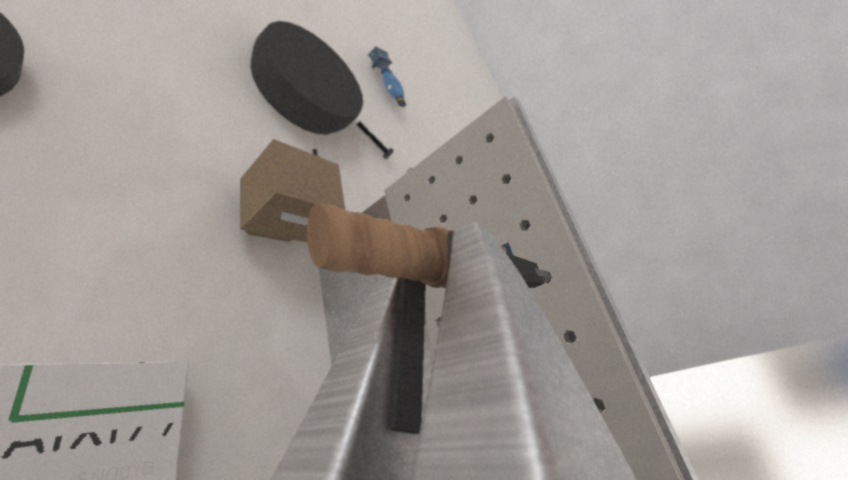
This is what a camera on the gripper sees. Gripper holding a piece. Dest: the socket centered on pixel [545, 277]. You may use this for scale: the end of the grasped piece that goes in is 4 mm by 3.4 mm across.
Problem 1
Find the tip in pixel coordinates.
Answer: (543, 276)
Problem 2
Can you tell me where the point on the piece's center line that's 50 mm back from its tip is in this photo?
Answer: (419, 253)
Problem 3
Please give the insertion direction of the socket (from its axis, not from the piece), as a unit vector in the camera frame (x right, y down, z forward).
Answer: [0.66, 0.16, 0.74]
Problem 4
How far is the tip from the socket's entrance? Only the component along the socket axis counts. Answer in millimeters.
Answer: 21.3 mm
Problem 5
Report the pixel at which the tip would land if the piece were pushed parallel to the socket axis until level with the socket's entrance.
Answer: (571, 282)
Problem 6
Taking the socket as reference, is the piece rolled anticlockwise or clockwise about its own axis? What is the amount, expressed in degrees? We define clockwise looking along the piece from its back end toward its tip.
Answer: 0°
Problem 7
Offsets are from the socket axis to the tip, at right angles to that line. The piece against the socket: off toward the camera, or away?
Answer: toward the camera
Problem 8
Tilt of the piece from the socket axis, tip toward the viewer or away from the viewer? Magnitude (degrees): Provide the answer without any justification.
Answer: 0°
